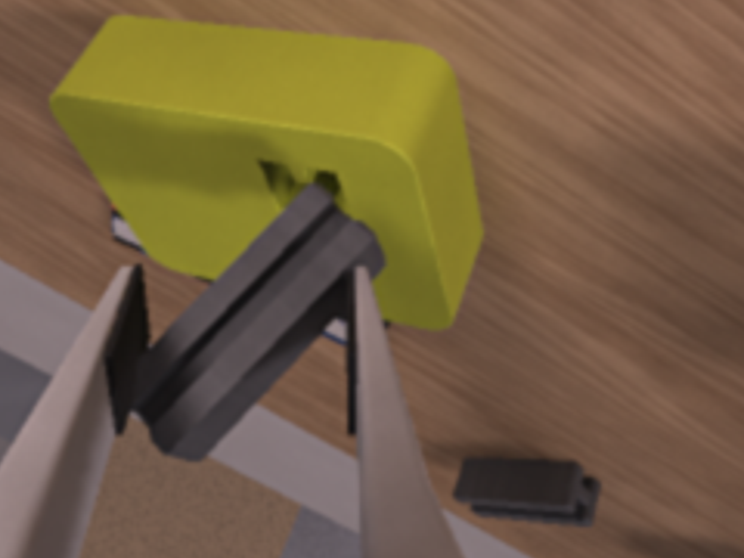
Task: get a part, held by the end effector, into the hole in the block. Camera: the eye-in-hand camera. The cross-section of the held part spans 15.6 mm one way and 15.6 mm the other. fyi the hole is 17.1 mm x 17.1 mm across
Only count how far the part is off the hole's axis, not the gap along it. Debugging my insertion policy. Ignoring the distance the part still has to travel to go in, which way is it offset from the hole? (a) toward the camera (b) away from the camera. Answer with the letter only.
a

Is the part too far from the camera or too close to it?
Too close to the camera, by 15.1 mm.

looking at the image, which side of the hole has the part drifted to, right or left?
right

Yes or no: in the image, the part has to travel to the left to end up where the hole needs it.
Yes

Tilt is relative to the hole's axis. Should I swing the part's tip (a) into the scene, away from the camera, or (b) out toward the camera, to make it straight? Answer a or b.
a

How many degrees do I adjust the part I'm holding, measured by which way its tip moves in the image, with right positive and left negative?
-18.6°

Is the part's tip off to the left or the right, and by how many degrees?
The right, 18.6°
